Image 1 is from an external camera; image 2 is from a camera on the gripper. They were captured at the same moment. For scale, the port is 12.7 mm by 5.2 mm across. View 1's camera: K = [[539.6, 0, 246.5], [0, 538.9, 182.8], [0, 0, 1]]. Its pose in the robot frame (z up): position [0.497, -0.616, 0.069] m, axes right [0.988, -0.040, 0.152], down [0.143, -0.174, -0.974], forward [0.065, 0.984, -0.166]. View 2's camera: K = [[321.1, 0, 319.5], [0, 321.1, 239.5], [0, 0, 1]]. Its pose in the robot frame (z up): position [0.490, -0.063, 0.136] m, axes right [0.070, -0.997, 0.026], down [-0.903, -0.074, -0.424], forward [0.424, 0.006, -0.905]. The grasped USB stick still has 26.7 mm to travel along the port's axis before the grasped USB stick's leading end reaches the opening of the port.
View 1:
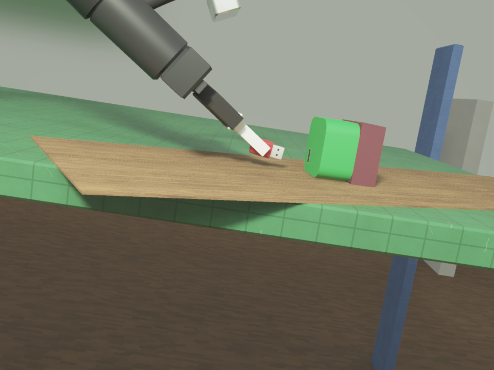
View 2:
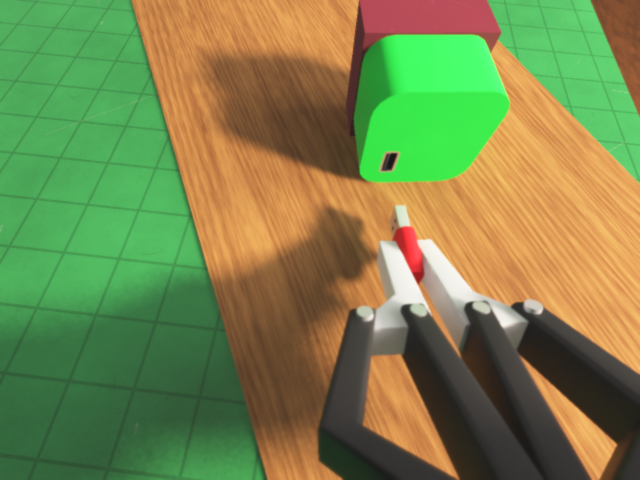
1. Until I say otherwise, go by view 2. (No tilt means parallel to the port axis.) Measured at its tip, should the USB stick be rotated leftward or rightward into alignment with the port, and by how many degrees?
Rightward, 2°
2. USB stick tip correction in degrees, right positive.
2
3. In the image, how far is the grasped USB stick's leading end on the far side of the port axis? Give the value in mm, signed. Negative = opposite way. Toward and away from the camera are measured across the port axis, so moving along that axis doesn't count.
1.5
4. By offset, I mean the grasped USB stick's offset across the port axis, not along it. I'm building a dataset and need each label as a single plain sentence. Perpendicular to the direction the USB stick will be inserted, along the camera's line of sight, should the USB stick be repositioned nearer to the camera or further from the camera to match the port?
It should be repositioned nearer to the camera.
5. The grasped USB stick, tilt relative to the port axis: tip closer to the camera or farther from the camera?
farther
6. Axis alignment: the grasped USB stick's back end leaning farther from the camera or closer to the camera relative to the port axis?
closer
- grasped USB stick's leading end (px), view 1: (282, 153)
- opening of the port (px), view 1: (308, 155)
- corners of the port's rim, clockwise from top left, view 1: (309, 148), (310, 149), (308, 162), (307, 161)
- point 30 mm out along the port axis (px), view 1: (279, 151)
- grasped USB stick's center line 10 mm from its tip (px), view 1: (272, 150)
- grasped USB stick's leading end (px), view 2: (396, 213)
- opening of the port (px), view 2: (389, 162)
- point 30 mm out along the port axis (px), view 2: (398, 218)
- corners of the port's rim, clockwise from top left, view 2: (386, 153), (398, 153), (391, 170), (380, 170)
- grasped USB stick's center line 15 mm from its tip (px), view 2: (403, 242)
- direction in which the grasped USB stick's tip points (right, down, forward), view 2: [-0.05, -0.84, 0.55]
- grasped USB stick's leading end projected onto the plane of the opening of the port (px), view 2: (388, 164)
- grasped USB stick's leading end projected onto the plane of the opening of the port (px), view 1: (308, 157)
